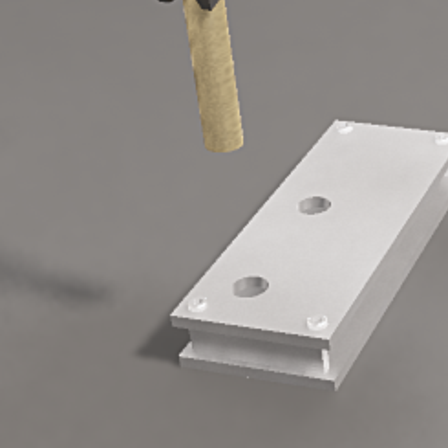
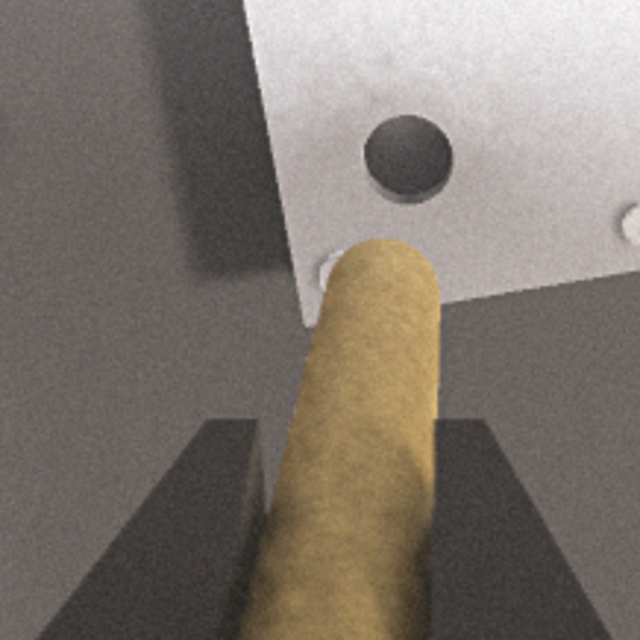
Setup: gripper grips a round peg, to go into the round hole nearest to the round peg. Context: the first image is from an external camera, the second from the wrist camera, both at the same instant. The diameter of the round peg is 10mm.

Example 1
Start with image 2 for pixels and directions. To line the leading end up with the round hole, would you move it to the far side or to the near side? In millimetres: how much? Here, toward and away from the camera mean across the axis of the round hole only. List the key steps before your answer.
Image 2: leading end at (382, 295), round hole at (407, 160)
Image 1: leading end at (224, 143), round hole at (249, 286)
Let g be the gap along the axis, d the offset away from image 2's camera, and s the offset to the right in image 2
s ≈ -1.2 mm
In image 2 it looks 11.7 mm out along the axis: 0.26 g + 0.96 d + 0.01 s = 11.7
In image 1 it looks 38.3 mm out along the axis: 0.83 g - 0.38 d - 0.4 s = 38.3
Solving: g = 45.5 mm, d = -0.1 mm
Answer: 0.1 mm to the far side
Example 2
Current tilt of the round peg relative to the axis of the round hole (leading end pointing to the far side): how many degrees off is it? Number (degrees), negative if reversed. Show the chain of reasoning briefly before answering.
Leading end at (382, 295)
50 mm back along its center line: (343, 587)
If it were straight, that would be at (347, 615)
The difference has a component of 27.2 px to the near side
At about 17.32 px/mm, that's 27.2 / 17.32 = 1.6 mm
Its tail end leans asin(1.6 / 50) = 2° that way, so its leading end points to the far side
Answer: 2
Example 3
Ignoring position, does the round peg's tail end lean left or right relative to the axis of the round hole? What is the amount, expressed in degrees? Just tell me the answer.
0 degrees
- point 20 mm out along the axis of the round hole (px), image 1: (239, 226)
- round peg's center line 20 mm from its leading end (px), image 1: (214, 74)
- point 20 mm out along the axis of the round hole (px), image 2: (403, 212)
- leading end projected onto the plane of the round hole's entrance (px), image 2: (397, 156)
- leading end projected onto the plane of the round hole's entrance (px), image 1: (247, 285)
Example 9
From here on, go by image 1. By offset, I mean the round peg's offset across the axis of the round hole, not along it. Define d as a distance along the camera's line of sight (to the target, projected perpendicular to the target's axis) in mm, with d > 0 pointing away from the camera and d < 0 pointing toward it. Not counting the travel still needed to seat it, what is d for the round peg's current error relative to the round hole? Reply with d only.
1.1
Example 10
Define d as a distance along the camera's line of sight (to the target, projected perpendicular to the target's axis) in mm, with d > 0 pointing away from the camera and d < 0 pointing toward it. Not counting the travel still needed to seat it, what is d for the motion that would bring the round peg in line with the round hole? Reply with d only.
-1.1
